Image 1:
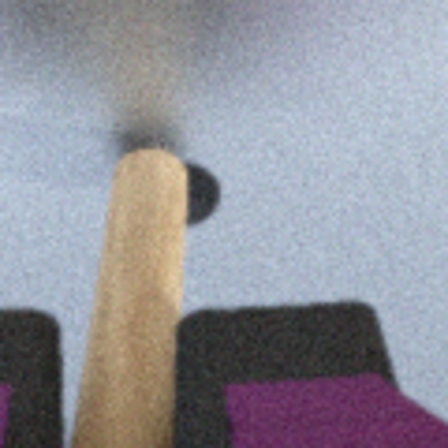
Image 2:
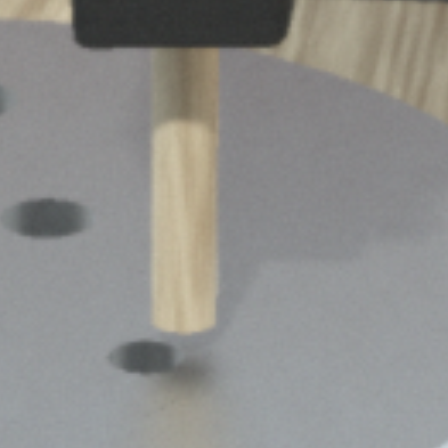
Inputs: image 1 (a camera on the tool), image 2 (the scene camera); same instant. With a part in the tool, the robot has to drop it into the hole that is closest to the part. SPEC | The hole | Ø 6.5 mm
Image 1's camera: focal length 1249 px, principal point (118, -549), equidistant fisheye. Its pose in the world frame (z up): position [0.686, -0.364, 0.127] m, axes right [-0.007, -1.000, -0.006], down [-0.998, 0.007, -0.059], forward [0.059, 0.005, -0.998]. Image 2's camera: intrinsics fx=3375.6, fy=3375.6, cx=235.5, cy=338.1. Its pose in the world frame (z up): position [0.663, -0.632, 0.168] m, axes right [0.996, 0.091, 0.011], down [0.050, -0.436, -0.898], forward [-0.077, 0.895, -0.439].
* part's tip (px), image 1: (150, 179)
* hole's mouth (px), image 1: (180, 195)
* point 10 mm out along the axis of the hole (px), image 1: (185, 261)
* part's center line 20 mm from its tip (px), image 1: (135, 328)
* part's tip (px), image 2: (183, 320)
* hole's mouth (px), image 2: (145, 357)
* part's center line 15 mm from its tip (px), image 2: (184, 159)
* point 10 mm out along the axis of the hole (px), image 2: (145, 253)
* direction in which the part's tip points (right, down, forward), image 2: [-0.01, 0.92, 0.38]
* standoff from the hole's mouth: 2.6 mm
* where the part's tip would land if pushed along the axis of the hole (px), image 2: (183, 346)
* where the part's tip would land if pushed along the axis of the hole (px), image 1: (149, 163)
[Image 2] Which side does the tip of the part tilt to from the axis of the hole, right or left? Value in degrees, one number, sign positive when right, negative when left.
0
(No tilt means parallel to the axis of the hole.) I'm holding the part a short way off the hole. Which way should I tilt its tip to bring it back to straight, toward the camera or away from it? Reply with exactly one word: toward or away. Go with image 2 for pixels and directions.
away
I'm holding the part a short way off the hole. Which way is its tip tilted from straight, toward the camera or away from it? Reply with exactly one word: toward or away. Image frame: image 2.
toward
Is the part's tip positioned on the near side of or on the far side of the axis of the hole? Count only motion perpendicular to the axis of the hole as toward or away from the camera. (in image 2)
far side
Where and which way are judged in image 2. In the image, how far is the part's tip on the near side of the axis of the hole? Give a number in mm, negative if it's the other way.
-2.1
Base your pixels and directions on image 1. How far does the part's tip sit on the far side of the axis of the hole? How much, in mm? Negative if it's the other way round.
-3.2
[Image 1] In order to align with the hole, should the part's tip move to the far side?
yes
